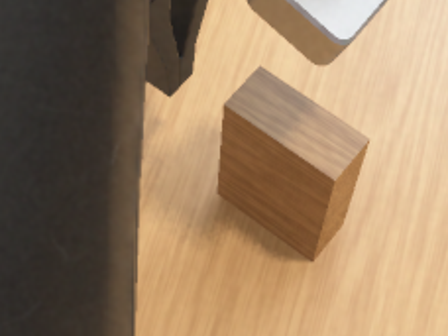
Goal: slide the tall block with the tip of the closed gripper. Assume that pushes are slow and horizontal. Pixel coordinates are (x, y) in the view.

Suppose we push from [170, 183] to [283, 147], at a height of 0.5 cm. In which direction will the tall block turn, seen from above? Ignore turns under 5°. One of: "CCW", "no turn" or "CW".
CW
